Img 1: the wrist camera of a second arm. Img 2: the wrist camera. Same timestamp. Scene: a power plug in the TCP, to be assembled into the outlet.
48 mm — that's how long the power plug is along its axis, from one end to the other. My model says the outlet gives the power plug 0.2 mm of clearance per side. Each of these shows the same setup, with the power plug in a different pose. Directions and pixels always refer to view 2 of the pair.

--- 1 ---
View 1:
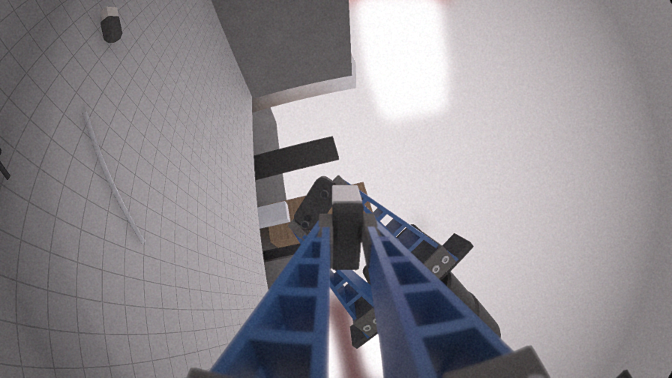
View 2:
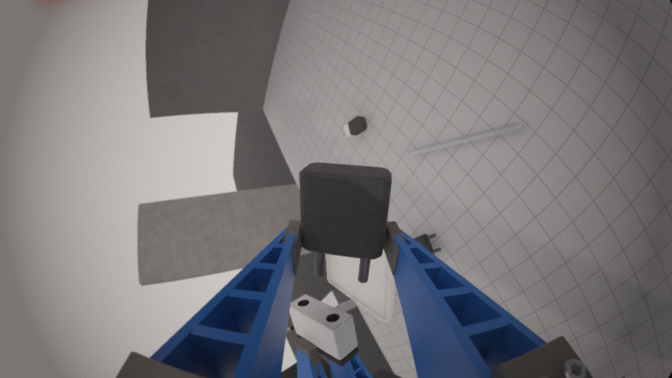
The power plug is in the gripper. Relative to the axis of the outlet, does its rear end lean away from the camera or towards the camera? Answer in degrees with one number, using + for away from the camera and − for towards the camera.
-13

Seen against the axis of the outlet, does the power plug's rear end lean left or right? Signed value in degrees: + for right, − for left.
10

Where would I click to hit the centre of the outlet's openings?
(317,310)

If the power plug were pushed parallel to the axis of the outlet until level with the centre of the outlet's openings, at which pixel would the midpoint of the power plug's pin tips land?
(344,295)

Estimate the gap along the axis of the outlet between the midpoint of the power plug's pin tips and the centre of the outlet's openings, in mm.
9.4 mm

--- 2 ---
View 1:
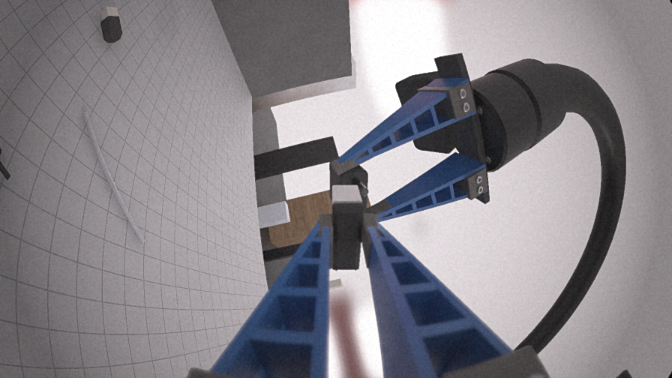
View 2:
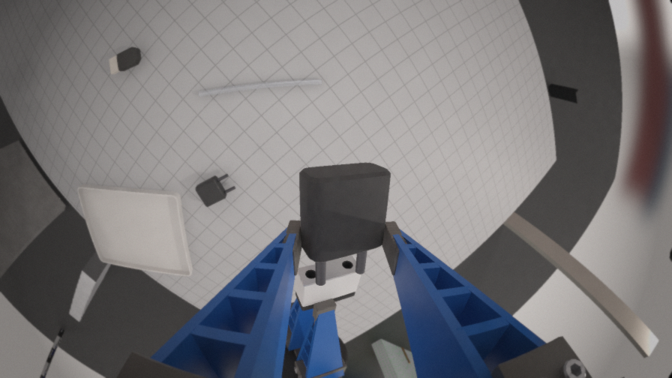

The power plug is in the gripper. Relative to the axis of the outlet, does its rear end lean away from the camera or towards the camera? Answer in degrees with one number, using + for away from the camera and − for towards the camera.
9

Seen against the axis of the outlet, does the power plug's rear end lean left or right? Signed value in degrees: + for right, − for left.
-7

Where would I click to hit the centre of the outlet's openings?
(329,269)

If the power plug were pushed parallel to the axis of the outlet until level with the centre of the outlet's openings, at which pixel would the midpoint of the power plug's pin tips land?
(339,285)

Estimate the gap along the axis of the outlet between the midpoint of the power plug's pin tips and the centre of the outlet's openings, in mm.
5.4 mm

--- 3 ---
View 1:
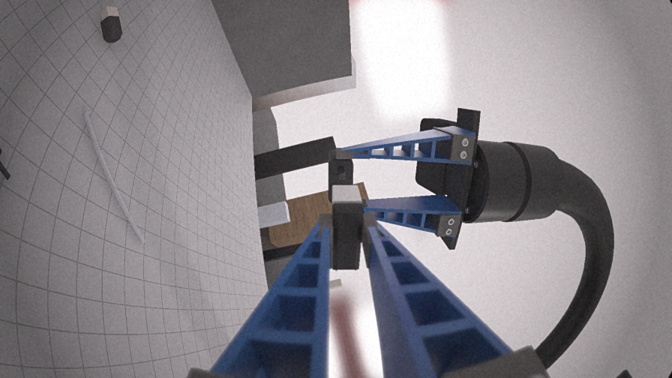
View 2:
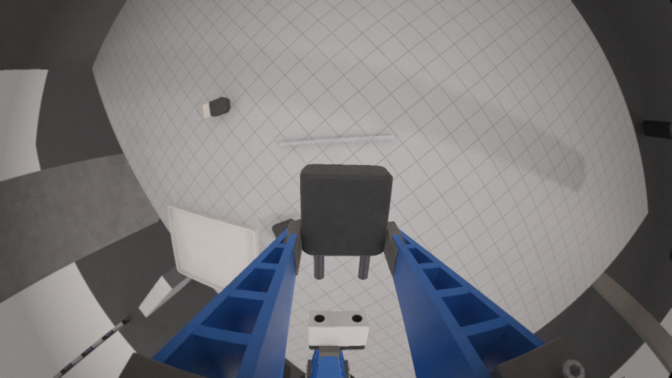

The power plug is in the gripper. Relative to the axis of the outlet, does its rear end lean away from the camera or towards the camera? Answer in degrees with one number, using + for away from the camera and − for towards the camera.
0

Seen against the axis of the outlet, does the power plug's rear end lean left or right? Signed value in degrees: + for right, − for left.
0

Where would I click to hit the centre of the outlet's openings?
(338,318)

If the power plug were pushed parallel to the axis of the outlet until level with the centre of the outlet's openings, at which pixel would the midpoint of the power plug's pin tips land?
(338,318)

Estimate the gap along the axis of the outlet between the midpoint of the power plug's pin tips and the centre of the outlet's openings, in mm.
28.3 mm

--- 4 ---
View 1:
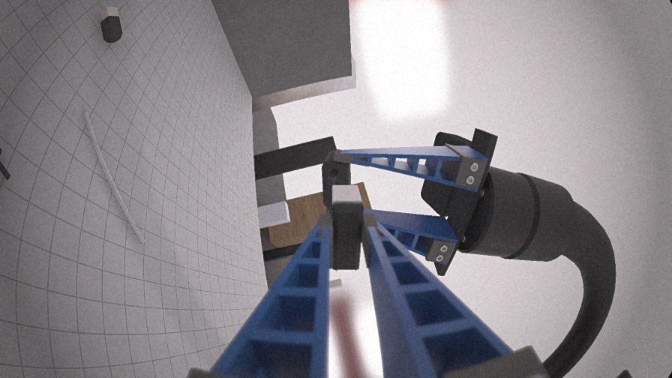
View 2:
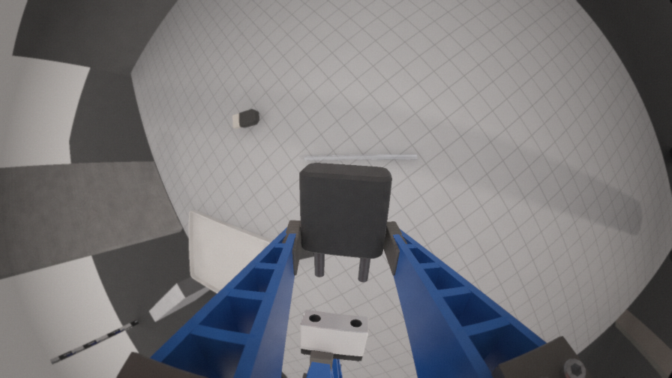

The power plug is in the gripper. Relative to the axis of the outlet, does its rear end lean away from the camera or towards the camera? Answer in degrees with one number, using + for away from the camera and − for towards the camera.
-7

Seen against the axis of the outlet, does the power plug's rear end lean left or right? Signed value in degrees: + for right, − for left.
-2

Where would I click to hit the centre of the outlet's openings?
(335,321)

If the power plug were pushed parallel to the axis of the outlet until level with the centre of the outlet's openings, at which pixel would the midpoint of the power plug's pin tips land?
(337,313)

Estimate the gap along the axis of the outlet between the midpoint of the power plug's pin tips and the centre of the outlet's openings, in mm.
21.1 mm
